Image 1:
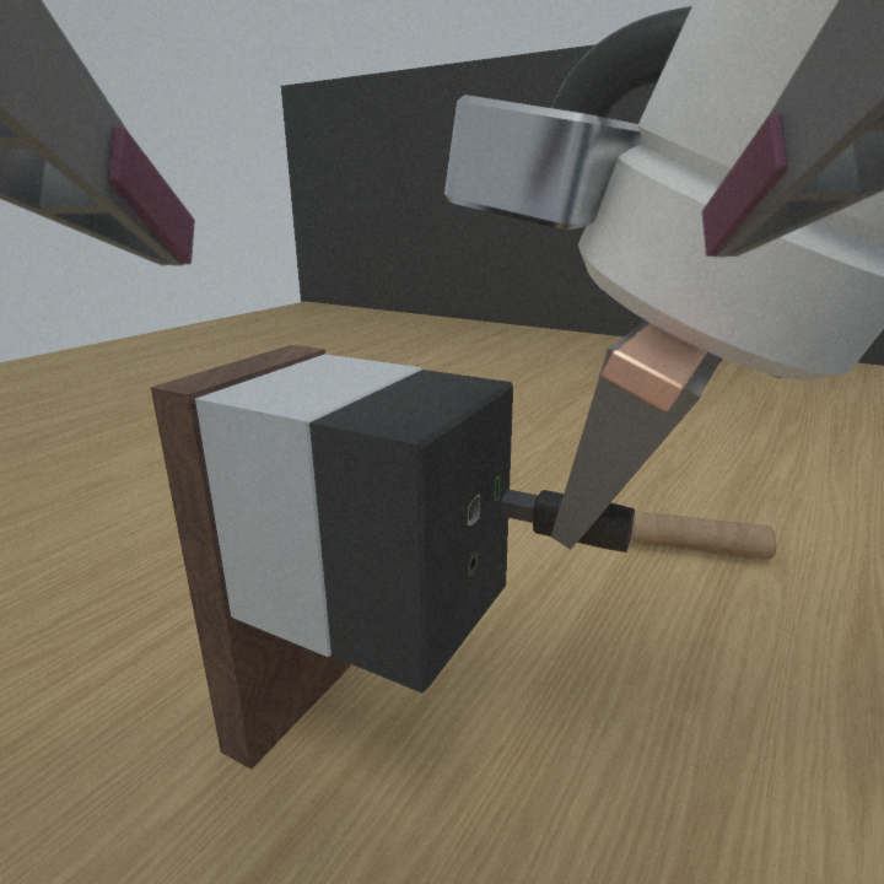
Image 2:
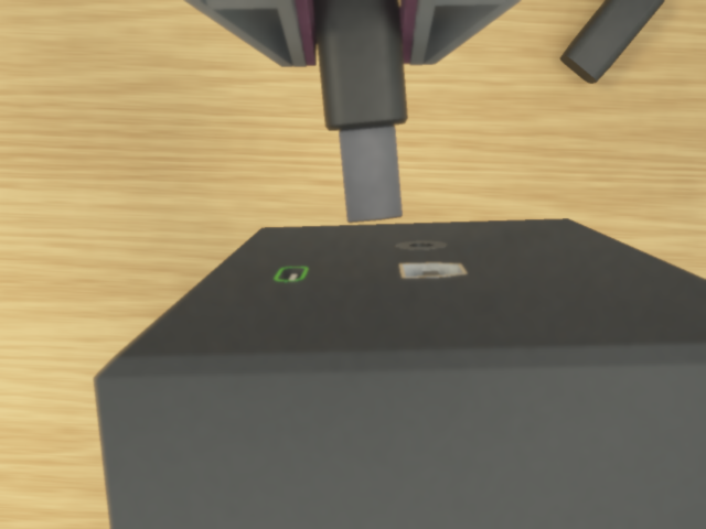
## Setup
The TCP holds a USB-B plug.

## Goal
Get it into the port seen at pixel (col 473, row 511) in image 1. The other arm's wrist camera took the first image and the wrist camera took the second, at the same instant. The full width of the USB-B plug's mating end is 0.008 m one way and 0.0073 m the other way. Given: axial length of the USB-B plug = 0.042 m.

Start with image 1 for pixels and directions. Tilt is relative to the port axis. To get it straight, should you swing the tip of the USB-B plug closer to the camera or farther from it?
farther

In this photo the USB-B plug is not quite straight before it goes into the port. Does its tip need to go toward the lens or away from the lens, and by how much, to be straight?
Away from the lens, 3°

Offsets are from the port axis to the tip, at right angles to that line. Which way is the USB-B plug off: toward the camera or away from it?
Away from the camera, 6.2 mm.

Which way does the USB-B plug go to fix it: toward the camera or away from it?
Toward the camera, 6.2 mm.

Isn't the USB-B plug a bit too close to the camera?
No

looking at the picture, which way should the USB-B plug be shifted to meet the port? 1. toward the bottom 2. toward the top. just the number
1
